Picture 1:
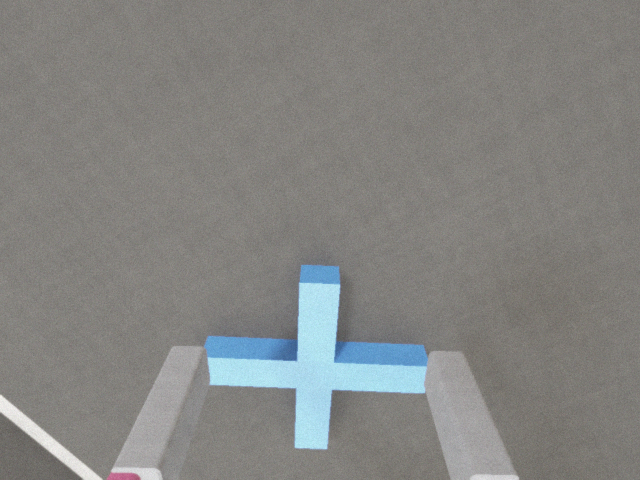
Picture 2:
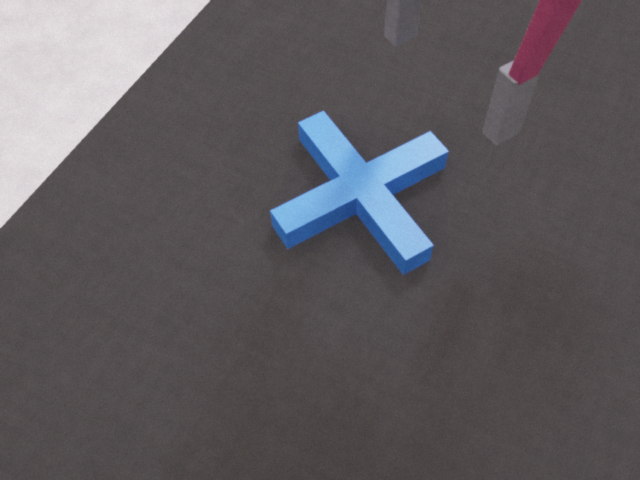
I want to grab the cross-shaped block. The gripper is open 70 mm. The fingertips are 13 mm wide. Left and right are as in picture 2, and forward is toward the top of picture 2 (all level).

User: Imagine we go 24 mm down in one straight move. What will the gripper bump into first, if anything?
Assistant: Nothing
